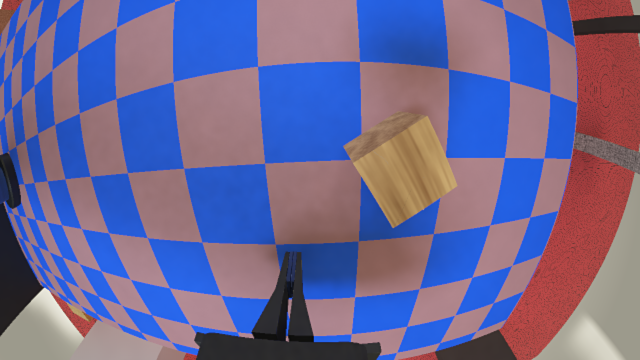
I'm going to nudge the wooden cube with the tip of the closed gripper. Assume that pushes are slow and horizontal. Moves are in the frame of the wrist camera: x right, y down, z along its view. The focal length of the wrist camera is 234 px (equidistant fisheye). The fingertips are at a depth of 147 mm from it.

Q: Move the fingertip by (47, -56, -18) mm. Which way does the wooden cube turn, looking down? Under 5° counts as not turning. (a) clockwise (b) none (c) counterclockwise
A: b

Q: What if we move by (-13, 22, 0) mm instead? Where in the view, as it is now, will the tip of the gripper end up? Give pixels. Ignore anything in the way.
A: (276, 288)
